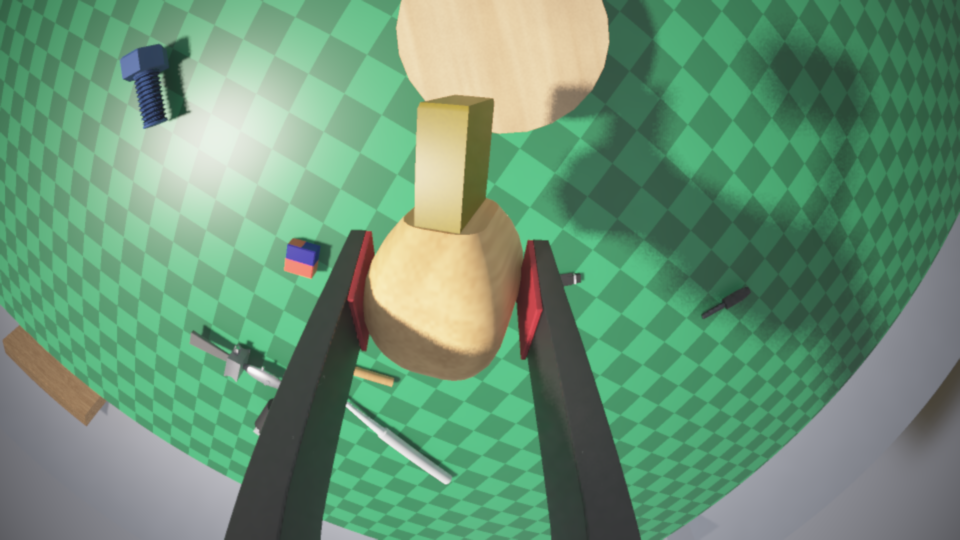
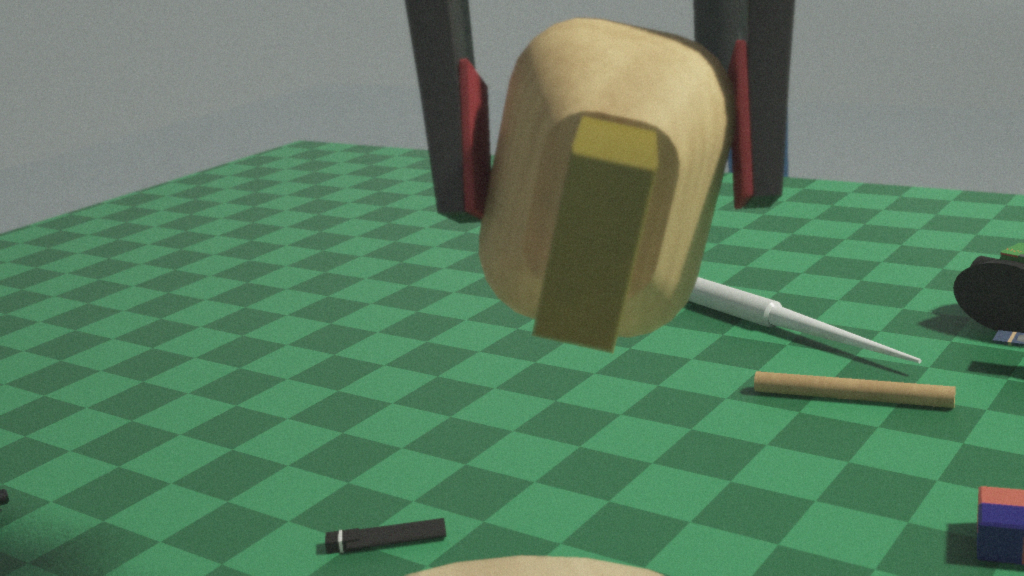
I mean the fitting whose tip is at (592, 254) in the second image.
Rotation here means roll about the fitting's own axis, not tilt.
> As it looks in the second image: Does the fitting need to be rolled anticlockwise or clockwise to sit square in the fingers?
anticlockwise

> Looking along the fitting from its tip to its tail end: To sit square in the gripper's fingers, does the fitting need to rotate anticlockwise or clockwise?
anticlockwise

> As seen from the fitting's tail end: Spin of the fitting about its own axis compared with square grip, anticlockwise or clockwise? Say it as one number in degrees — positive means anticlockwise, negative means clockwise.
16

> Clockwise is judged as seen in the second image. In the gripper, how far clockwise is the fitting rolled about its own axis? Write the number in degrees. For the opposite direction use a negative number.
16
